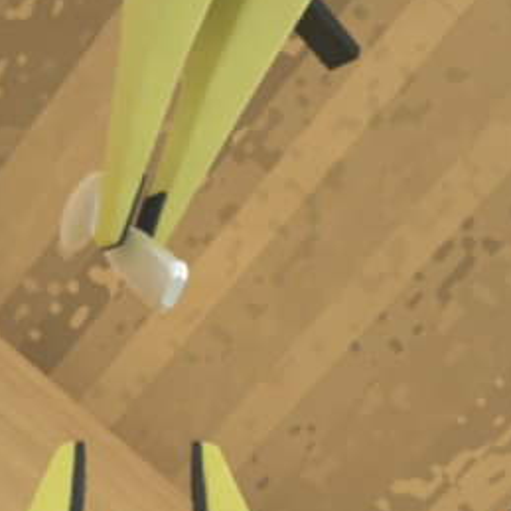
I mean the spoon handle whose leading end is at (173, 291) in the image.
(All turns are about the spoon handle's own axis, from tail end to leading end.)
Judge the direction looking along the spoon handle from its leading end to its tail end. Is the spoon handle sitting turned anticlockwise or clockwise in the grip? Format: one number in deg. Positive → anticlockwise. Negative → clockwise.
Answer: 10
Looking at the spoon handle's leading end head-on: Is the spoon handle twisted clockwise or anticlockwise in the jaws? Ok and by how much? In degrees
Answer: anticlockwise, 10°
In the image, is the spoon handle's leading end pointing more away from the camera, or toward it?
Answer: toward
